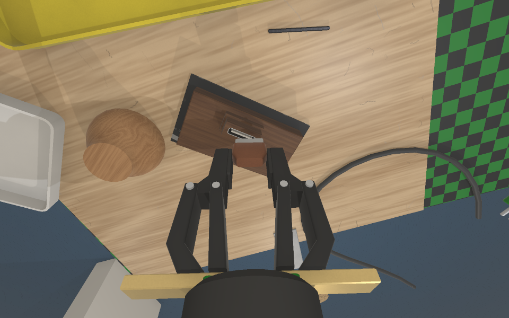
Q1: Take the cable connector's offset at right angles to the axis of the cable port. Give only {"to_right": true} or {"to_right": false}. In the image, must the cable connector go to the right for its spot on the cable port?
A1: {"to_right": false}
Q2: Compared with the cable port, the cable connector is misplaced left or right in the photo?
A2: Right
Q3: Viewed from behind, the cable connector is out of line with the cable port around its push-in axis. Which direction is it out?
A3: Counterclockwise
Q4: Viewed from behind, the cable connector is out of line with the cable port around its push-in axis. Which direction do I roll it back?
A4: Clockwise
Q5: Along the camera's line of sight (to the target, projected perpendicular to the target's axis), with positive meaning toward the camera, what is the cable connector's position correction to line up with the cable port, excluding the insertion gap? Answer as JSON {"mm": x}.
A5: {"mm": 3.5}
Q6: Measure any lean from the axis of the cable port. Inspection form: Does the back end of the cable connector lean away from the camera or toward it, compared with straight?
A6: The back end leans 4° away from the camera.
